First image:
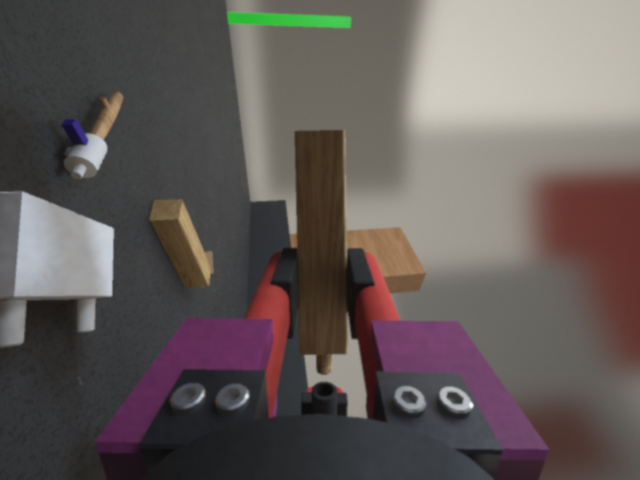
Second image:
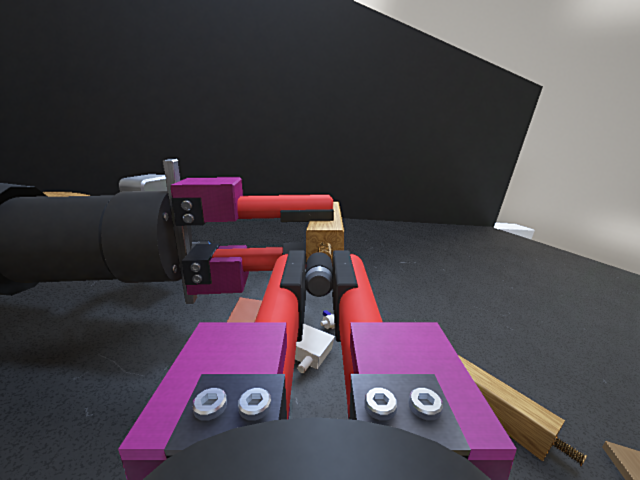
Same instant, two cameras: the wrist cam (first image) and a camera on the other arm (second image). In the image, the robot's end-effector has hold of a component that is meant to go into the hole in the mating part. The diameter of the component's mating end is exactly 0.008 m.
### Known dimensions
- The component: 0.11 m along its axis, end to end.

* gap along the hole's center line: 8.9 mm
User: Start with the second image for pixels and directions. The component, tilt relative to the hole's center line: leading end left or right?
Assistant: left
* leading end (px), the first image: [324, 370]
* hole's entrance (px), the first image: [324, 389]
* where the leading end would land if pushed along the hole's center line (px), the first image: [324, 385]
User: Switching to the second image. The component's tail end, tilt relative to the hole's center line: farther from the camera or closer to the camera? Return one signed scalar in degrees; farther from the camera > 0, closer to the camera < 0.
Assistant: +1
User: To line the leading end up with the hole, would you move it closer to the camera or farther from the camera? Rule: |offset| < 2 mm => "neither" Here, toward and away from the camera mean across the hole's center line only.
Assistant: neither
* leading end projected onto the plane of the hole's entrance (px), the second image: [324, 264]
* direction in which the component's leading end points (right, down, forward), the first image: [0.02, 0.98, 0.21]
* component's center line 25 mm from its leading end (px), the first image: [323, 323]
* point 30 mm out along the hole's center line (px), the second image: [319, 243]
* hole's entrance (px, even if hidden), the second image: [319, 263]
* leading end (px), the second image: [324, 257]
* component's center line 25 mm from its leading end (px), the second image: [325, 243]
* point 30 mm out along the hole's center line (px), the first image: [324, 334]
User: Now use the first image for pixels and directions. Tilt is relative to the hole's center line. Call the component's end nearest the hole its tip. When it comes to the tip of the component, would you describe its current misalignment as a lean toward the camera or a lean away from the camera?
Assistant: Toward
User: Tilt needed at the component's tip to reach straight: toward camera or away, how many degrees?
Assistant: Away, 2°
